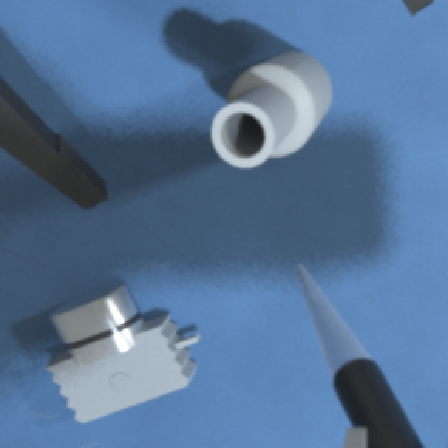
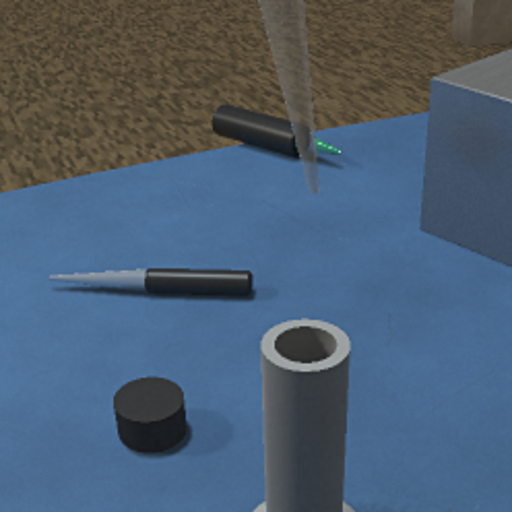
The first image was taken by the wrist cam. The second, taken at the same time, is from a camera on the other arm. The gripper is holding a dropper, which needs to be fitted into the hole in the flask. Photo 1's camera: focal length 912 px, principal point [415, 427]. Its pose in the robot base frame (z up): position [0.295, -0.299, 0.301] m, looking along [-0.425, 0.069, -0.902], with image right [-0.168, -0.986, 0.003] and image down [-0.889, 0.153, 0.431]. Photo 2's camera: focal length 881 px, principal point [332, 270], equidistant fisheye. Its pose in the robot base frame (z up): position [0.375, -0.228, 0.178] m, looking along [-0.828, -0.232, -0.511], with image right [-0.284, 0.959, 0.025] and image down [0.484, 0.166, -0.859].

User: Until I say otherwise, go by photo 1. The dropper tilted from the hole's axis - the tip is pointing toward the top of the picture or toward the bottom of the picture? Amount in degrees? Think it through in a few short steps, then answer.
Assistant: Tip at [298, 267]
50 mm back along its center line: [378, 420]
If it were straight, that would be at [263, 352]
The difference has a component of 81.6 px toward the bottom of the picture
At about 5.55 px/mm, that's 81.6 / 5.55 = 14.7 mm
Its back end leans asin(14.7 / 50) = 17° that way, so its tip points toward the top of the picture
Answer: up, 17°

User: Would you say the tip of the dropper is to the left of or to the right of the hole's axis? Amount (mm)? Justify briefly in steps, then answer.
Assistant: Tip at [298, 267], hole at [243, 135]
Gap along the axis ≈ 11.3 mm
Pushed straight in, it lands at [304, 253]
Its miss has a component of 53.5 px to the right
Scale that way ≈ 4.66 px/mm
Offset = 53.5 / 4.66 = 11.5 mm
Answer: right, 11.5 mm

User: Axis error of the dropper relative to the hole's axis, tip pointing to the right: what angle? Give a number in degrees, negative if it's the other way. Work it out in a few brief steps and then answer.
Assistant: Tip at [298, 267]
50 mm back along its center line: [378, 420]
If it were straight, that would be at [263, 352]
The difference has a component of 108.3 px to the right
At about 6.02 px/mm, that's 108.3 / 6.02 = 18.0 mm
Its back end leans asin(18.0 / 50) = 21° that way, so its tip points to the left
Answer: -21

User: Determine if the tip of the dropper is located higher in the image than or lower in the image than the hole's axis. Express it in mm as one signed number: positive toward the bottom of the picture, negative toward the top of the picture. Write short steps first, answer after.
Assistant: Tip at [298, 267], hole at [243, 135]
Gap along the axis ≈ 11.3 mm
Pushed straight in, it lands at [304, 253]
Its miss has a component of 118.1 px toward the bottom of the picture
Scale that way ≈ 4.72 px/mm
Offset = 118.1 / 4.72 = 25.0 mm
Answer: +25.0

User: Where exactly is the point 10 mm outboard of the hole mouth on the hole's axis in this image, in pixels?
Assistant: [234, 142]

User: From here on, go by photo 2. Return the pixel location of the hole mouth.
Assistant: [305, 344]

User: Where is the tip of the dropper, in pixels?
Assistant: [314, 193]

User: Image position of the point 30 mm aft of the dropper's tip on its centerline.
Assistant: [284, 19]

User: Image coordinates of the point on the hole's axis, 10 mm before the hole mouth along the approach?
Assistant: [306, 286]

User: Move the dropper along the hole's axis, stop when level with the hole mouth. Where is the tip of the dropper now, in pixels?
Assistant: [313, 252]

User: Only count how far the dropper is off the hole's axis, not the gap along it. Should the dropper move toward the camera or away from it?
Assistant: toward

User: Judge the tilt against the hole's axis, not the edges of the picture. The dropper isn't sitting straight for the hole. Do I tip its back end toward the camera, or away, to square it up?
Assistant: Toward

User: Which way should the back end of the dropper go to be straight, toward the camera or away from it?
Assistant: Toward the camera, by 26°.

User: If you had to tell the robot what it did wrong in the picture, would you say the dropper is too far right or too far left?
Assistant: I'd say it's too far right.

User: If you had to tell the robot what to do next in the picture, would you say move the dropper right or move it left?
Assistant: I'd say move it left.
